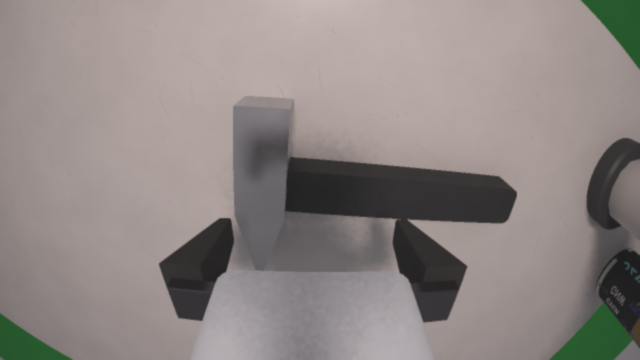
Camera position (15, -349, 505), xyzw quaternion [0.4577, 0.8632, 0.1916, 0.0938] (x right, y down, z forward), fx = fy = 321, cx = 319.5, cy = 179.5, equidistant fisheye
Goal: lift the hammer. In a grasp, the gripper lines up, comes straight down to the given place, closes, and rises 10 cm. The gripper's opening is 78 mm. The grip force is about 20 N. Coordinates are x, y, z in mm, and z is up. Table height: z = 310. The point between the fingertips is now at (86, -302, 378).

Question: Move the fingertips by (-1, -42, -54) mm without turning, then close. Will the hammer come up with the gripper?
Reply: Yes

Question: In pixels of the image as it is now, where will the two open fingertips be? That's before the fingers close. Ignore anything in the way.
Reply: (196, 147) and (322, 147)

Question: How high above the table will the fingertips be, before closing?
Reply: 14 mm
